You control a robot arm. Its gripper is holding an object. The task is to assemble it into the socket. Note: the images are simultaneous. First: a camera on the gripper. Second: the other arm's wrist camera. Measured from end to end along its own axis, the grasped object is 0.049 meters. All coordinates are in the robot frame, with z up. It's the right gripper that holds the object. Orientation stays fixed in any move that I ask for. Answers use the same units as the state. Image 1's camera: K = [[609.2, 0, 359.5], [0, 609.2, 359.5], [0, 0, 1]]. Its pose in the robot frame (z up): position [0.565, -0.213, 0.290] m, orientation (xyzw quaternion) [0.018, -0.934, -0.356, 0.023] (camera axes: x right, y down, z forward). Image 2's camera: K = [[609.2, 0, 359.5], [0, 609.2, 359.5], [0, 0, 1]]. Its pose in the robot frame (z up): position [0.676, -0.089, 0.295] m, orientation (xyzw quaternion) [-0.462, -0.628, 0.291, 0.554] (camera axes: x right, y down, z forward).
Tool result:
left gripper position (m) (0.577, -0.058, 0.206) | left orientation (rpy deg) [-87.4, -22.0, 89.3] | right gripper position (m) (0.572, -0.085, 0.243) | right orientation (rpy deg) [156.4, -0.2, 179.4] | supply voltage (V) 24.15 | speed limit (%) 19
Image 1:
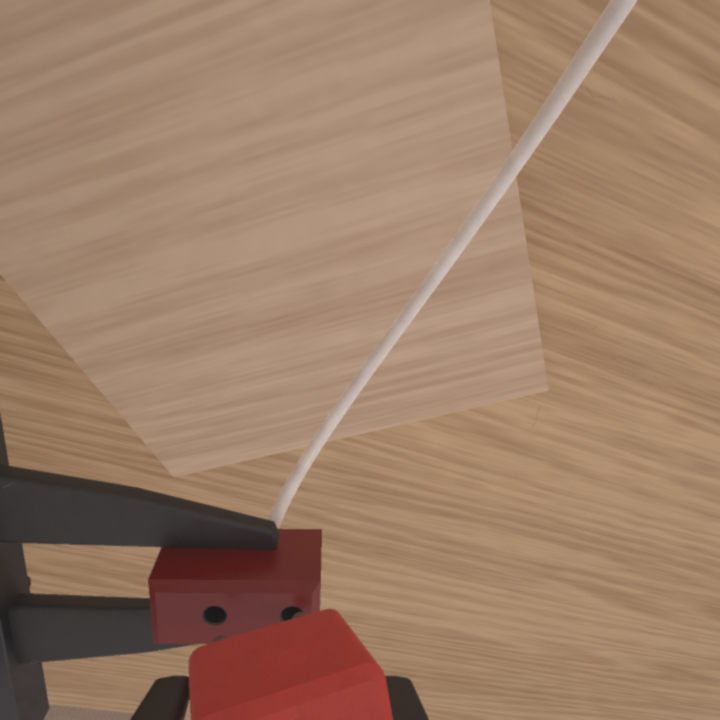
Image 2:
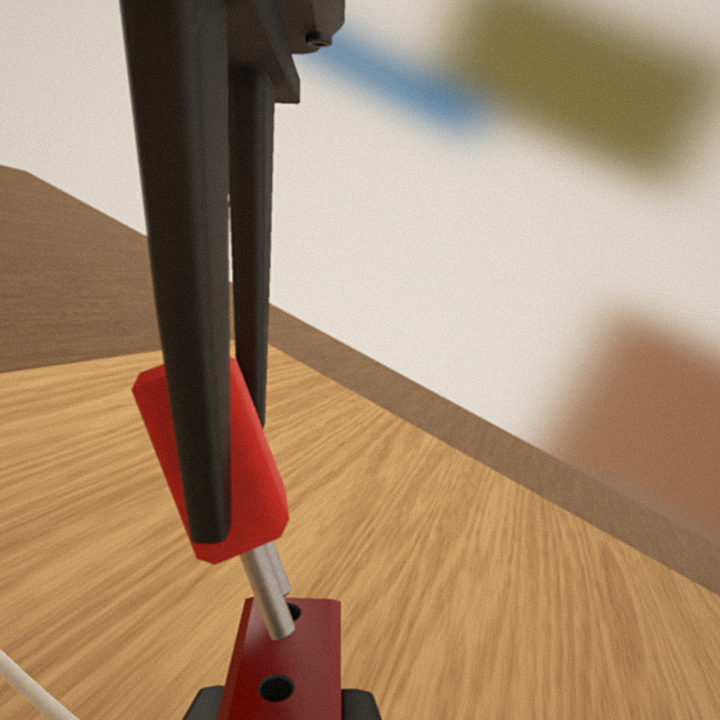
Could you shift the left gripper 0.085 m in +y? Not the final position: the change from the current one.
(0.000, 0.085, 0.000)
